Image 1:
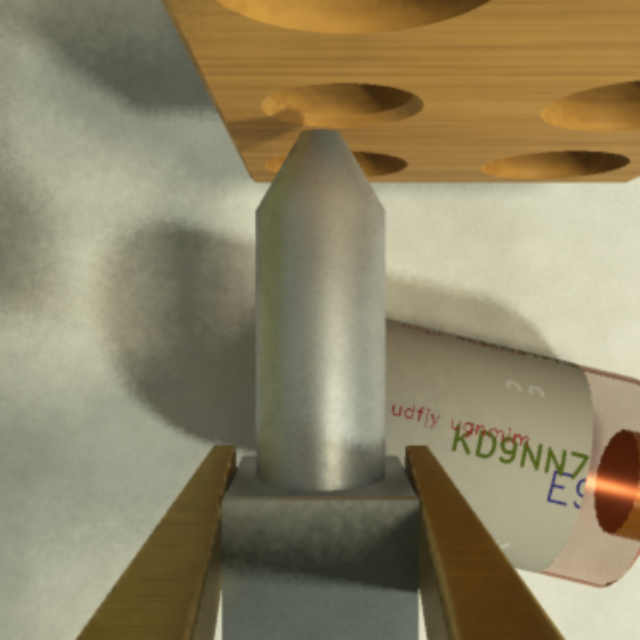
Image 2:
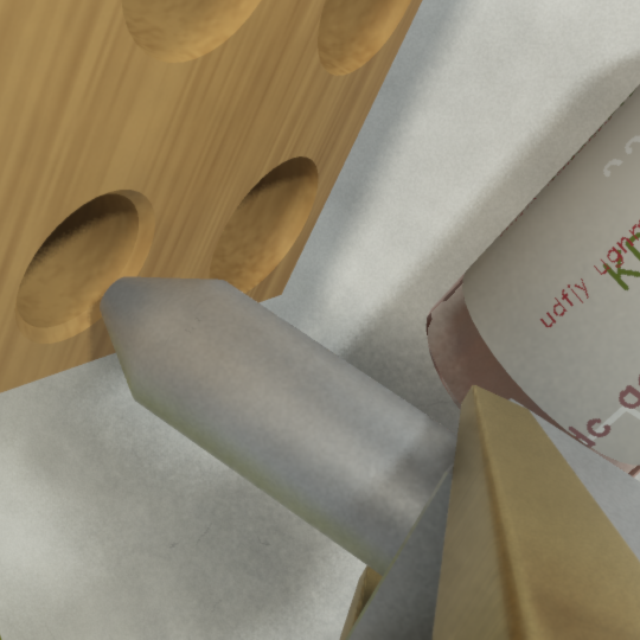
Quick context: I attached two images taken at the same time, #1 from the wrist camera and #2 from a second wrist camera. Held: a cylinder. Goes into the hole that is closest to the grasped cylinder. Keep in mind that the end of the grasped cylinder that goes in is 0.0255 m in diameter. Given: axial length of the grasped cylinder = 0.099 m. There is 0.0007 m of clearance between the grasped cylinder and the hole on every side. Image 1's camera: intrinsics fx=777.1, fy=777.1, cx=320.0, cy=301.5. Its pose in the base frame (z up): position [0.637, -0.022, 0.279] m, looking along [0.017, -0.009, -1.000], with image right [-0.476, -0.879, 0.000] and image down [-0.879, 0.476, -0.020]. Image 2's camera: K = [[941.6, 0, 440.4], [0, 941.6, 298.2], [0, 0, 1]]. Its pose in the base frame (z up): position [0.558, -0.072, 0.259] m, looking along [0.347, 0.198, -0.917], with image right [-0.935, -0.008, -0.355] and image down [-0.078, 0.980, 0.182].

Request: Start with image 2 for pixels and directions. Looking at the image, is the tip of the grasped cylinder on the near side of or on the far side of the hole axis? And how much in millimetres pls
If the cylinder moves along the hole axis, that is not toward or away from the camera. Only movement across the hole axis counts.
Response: Far side, 5.9 mm
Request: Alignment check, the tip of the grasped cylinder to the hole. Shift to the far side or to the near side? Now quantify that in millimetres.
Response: Near side, 5.9 mm
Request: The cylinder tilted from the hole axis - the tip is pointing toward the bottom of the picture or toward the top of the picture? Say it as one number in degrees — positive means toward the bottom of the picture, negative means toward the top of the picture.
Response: 1
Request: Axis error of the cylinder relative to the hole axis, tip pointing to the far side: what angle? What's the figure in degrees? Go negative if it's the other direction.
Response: -2
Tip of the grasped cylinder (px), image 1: (320, 133)
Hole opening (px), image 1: (342, 107)
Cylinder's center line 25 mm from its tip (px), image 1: (320, 261)
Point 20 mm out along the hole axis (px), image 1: (342, 212)
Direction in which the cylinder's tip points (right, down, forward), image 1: [0.00, -1.00, -0.02]
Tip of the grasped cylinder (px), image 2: (115, 295)
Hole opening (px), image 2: (89, 267)
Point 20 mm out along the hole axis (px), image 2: (178, 331)
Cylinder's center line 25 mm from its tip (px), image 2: (228, 372)
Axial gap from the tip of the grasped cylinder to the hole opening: 3.9 mm
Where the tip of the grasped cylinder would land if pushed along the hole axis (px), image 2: (99, 283)
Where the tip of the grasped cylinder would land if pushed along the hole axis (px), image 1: (320, 113)
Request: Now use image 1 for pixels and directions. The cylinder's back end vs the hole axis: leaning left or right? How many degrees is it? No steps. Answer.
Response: 0°
